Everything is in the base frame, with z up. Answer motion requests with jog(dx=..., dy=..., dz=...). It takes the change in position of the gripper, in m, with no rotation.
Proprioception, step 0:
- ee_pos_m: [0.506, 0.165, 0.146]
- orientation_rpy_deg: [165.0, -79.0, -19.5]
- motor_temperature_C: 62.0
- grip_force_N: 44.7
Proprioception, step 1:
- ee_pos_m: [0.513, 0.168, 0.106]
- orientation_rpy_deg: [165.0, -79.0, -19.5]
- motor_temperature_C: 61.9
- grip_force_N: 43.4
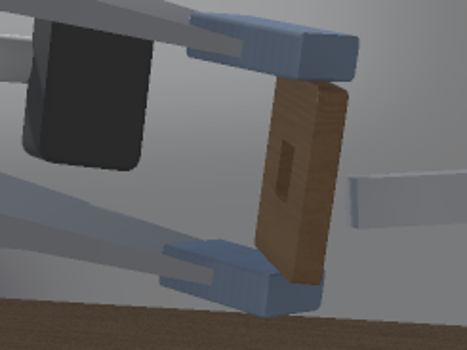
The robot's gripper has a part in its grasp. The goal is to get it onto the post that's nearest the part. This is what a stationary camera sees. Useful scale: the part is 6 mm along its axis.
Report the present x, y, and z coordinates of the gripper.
[0.513, 0.168, 0.106]
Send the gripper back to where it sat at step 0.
jog(dx=-0.007, dy=-0.003, dz=0.040)
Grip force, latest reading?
43.4 N
